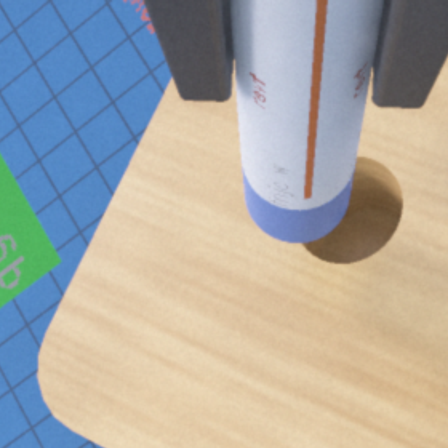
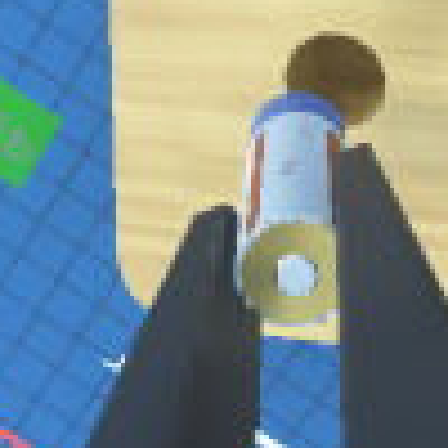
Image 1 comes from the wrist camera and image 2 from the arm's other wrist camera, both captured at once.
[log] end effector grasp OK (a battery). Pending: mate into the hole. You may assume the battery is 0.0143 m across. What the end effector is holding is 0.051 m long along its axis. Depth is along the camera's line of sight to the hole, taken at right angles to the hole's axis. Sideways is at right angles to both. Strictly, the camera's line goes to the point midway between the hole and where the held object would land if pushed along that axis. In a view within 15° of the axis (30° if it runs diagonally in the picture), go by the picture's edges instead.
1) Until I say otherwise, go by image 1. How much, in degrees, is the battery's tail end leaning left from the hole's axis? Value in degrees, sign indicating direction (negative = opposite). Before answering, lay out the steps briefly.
Tip at (296, 193)
30 mm back along its center line: (303, 58)
If it were straight, that would be at (228, 58)
The difference has a component of 68.8 px right
At about 10.0 px/mm, that's 68.8 / 10.0 = 6.9 mm
Its tail end leans asin(6.9 / 30) = 13° that way, so its tip points left
=> -13
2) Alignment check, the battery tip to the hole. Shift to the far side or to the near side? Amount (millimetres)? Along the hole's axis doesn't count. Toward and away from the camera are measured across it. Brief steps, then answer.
Image 1: tip at (296, 193), hole at (347, 210)
Image 2: tip at (297, 136), hole at (335, 81)
Let g be the gap along the axis, d the offset away from image 1's camera, and s the offset to the right in image 1
s ≈ -5.4 mm
In image 1 it looks 4.9 mm out along the axis: 0.46 g + 0.89 d + 0.04 s = 4.9
In image 2 it looks 9.9 mm out along the axis: 0.42 g - 0.18 d - 0.89 s = 9.9
Solving: g = 11.9 mm, d = -0.4 mm
=> 0.4 mm to the far side
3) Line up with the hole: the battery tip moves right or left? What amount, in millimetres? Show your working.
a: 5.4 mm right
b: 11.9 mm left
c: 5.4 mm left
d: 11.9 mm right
Tip at (296, 193), hole at (347, 210)
Gap along the axis ≈ 11.9 mm
Pushed straight in, it lands at (316, 230)
Its miss has a component of 37.2 px left
Scale that way ≈ 6.95 px/mm
Offset = 37.2 / 6.95 = 5.4 mm
=> a
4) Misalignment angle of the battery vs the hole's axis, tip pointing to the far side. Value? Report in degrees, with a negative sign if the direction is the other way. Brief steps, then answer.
Tip at (296, 193)
30 mm back along its center line: (303, 58)
If it were straight, that would be at (228, 58)
The difference has a component of 31.4 px to the near side
At about 8.61 px/mm, that's 31.4 / 8.61 = 3.6 mm
Its tail end leans asin(3.6 / 30) = 7° that way, so its tip points to the far side
=> +7
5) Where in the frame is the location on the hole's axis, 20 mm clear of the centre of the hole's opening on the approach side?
(318, 139)
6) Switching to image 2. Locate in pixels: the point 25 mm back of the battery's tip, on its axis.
(297, 195)
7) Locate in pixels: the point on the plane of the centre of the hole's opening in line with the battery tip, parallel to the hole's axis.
(316, 106)
